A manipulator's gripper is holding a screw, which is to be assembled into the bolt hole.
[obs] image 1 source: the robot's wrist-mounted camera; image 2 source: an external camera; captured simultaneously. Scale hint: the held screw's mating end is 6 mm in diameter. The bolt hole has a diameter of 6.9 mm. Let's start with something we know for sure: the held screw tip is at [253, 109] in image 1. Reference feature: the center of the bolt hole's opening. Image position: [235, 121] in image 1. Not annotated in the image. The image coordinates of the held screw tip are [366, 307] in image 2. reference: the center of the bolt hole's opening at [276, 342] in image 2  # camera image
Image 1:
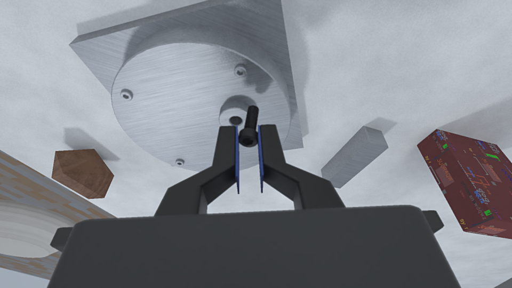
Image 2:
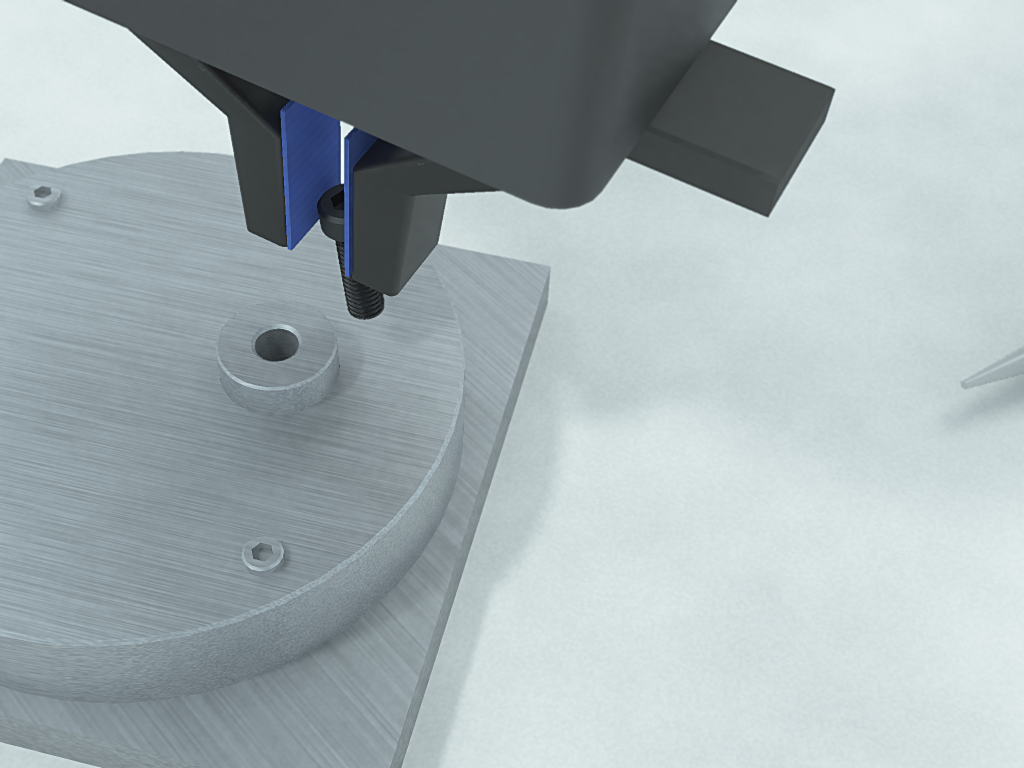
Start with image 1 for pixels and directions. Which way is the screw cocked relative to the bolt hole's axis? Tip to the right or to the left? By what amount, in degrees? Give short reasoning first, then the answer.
Tip at [253, 109]
20 mm back along its center line: [248, 138]
If it were straight, that would be at [252, 138]
The difference has a component of 4.2 px to the left
At about 2.21 px/mm, that's 4.2 / 2.21 = 1.9 mm
Its tail end leans asin(1.9 / 20) = 5° that way, so its tip points to the right
Answer: 5 degrees right
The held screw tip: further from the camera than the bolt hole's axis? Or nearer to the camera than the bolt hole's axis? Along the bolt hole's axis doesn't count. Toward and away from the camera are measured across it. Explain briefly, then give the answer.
Image 1: tip at [253, 109], bolt hole at [235, 121]
Image 2: tip at [366, 307], bolt hole at [276, 342]
Let g be the gap along the axis, d the offset away from image 1's camera, and s the offset to the right in image 1
s ≈ 8.8 mm
In image 1 it looks -6.8 mm out along the axis: 0.7 g + 0.72 d - 0.03 s = -6.8
In image 2 it looks 3.7 mm out along the axis: 0.67 g - 0.54 d - 0.51 s = 3.7
Solving: g = 2.7 mm, d = -11.8 mm
Answer: Nearer
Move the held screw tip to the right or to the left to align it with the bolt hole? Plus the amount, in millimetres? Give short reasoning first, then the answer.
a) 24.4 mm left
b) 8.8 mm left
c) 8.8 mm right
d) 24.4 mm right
Tip at [253, 109], bolt hole at [235, 121]
Gap along the axis ≈ 2.8 mm
Pushed straight in, it lands at [253, 105]
Its miss has a component of 16.6 px to the right
Scale that way ≈ 1.89 px/mm
Offset = 16.6 / 1.89 = 8.8 mm
Answer: b
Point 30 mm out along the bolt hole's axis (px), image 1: [231, 165]
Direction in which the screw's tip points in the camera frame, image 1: [0.11, -0.75, 0.65]
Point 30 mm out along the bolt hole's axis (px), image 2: [257, 200]
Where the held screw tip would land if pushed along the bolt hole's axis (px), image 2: [367, 319]
